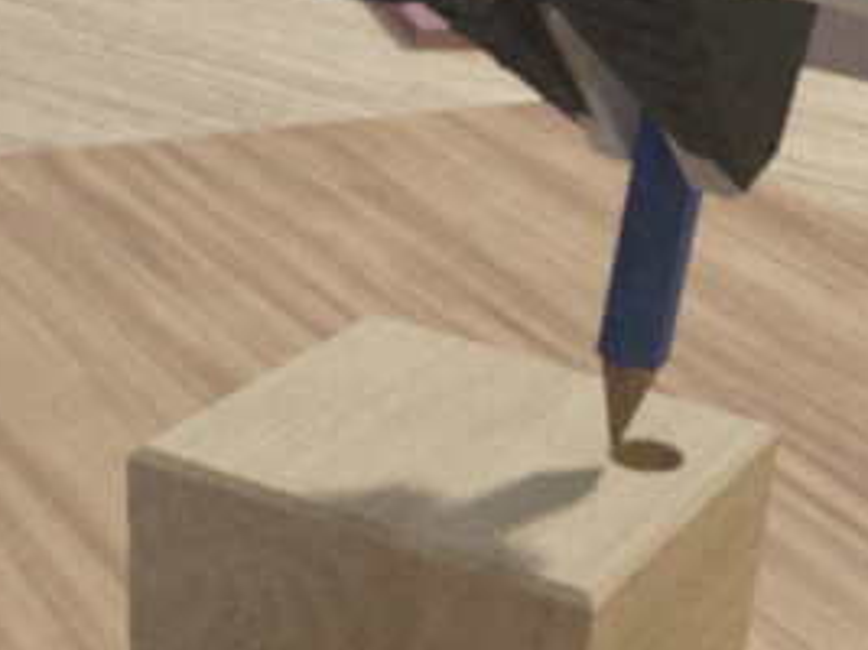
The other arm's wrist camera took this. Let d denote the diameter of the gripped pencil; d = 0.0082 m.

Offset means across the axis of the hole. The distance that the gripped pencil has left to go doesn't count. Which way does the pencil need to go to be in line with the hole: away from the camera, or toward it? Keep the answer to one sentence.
It needs to go away from the camera.
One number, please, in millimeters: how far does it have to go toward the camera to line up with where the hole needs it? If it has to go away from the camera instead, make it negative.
-3.5 mm
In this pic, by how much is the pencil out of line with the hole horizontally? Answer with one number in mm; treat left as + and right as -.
+3.6 mm
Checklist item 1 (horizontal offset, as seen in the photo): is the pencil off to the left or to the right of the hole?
Left
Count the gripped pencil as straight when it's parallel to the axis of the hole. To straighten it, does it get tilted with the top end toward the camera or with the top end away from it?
Top toward
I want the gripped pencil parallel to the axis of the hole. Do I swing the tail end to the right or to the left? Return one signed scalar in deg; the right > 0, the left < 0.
-4
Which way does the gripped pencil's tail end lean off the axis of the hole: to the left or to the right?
Right
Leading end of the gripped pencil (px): x=613, y=446
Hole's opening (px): x=645, y=454
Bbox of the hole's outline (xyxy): [607, 438, 683, 471]
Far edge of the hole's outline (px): x=647, y=438
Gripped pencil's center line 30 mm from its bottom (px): x=666, y=184
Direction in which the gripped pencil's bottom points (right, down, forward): [-0.15, 0.91, 0.39]
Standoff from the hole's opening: 2.3 mm
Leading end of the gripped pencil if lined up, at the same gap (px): x=647, y=436
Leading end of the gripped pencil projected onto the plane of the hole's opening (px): x=611, y=464
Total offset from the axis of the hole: 5.1 mm
